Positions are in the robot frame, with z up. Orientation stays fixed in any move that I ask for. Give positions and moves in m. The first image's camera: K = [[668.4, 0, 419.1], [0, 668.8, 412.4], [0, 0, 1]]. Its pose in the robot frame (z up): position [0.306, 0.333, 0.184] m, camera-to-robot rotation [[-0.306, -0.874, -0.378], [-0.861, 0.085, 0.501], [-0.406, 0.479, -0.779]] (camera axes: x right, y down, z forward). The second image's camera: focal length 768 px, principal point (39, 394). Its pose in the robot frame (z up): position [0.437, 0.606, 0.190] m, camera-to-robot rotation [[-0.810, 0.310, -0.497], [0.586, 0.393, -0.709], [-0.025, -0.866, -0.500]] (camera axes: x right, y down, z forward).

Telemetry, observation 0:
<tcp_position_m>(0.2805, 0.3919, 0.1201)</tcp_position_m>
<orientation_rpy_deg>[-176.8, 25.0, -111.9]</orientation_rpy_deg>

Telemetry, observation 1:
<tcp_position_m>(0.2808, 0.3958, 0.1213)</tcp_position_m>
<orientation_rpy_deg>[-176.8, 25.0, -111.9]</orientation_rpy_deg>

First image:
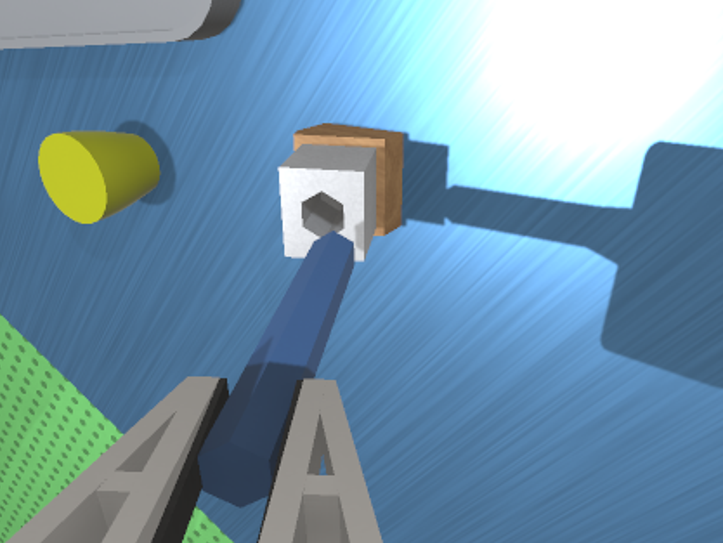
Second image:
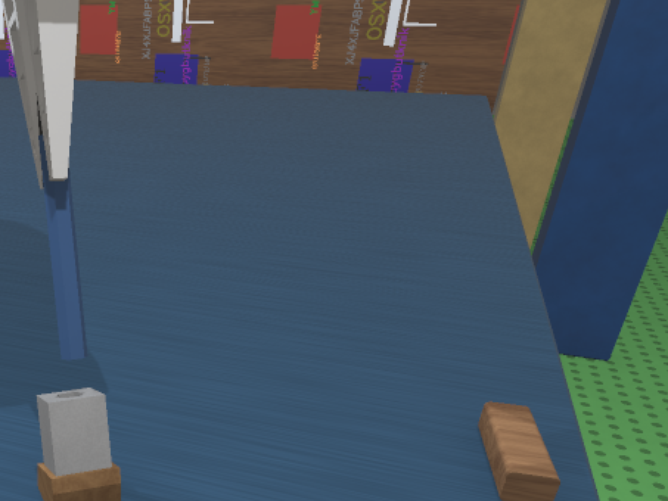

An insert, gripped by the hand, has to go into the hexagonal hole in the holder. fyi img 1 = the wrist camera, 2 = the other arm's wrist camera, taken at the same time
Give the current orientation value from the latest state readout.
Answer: [-176.8, 25.0, -111.9]
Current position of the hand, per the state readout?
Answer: (0.2808, 0.3958, 0.1213)
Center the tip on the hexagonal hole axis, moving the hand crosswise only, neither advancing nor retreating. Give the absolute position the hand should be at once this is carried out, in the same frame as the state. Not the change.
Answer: (0.2862, 0.3981, 0.1229)
